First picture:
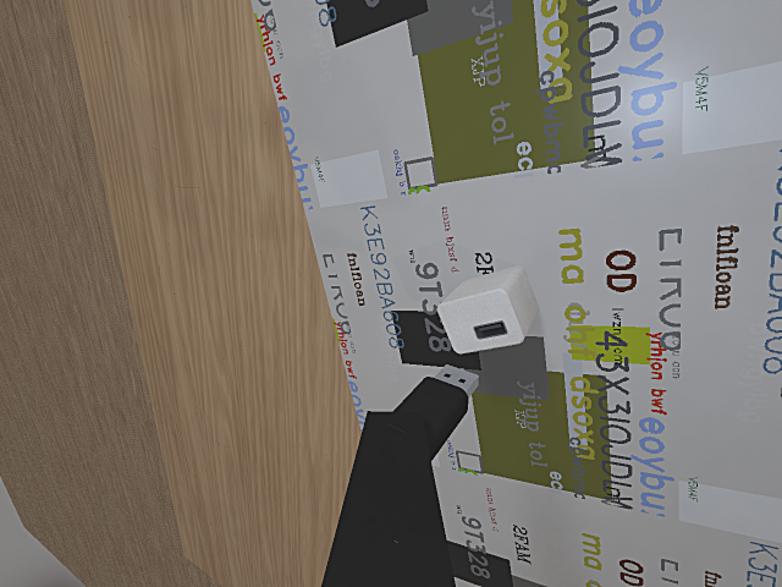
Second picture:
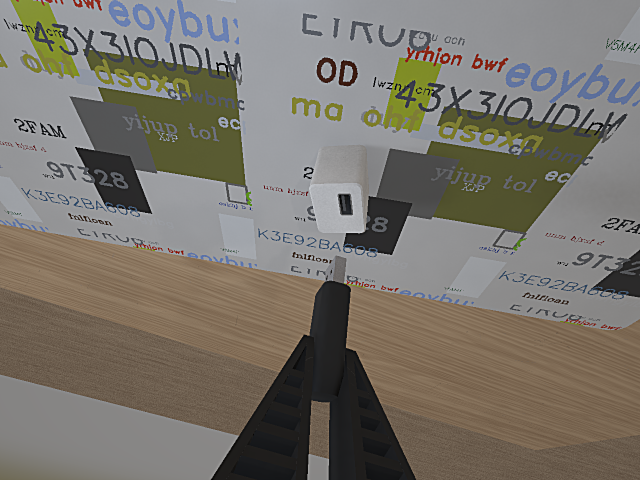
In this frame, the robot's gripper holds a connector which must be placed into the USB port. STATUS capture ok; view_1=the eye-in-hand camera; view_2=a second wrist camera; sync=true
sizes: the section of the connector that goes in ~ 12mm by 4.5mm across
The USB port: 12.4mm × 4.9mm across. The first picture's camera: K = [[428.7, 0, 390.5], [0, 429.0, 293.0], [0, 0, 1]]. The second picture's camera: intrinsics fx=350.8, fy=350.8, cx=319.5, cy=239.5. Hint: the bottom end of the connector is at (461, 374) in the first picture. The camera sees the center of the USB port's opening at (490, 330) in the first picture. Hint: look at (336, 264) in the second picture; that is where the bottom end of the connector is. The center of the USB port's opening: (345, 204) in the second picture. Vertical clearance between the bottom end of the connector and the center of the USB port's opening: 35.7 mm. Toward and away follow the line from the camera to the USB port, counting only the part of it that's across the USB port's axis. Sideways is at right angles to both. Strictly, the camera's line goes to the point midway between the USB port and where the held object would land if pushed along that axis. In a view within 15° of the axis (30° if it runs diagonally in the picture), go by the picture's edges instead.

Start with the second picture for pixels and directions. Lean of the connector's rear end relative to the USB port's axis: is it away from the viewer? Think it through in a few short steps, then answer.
Leading end at (336, 264)
30 mm back along its center line: (327, 338)
If it were straight, that would be at (325, 334)
The difference has a component of 3.5 px away from the viewer
At about 1.33 px/mm, that's 3.5 / 1.33 = 2.6 mm
Its rear end leans asin(2.6 / 30) = 5° that way, so its leading end points toward the viewer
=> Yes
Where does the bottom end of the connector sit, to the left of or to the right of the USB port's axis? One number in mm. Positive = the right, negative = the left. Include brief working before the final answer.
Leading end at (336, 264), USB port at (345, 204)
Gap along the axis ≈ 35.7 mm
Pushed straight in, it lands at (345, 202)
Its miss has a component of 0.7 px to the left
Scale that way ≈ 2.18 px/mm
Offset = 0.7 / 2.18 = 0.3 mm
=> -0.3
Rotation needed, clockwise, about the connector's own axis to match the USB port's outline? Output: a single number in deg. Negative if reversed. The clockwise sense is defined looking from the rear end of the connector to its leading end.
-26
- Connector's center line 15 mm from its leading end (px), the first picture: (441, 399)
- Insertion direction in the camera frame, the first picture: [0.49, -0.36, 0.80]
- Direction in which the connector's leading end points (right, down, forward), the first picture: [0.55, -0.38, 0.74]
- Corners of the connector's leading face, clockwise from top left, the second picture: (335, 254), (346, 257), (336, 272), (326, 269)
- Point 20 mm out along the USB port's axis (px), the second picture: (340, 236)
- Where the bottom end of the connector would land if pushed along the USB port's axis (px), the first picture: (493, 329)
